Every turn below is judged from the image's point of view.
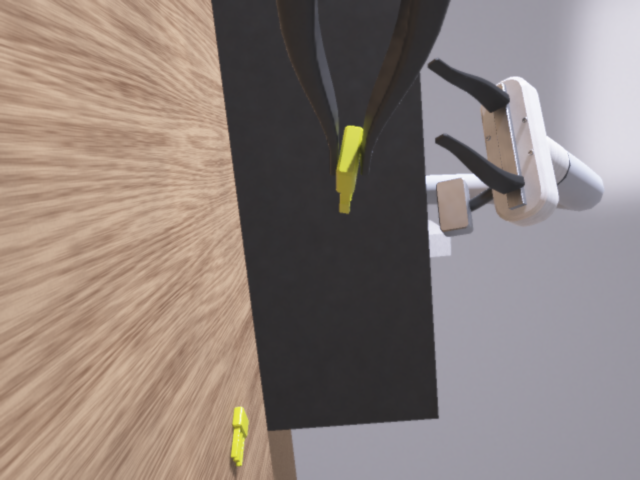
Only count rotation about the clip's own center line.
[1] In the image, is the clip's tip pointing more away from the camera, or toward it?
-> Away
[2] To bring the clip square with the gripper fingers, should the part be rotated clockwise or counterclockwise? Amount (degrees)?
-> Counterclockwise, 9°
